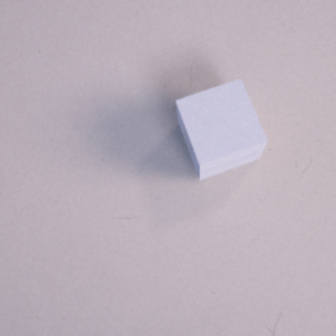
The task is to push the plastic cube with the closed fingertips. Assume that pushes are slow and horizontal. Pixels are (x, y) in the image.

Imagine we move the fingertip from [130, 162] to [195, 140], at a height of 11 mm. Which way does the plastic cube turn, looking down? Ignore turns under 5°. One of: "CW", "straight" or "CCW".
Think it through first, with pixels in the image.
In the image, it goes mostly right.
The center of mass is at [219, 131].
The push's line passes through the center of mass.
Pushing right, through the center of mass, slides it with almost no turn.
Answer: straight
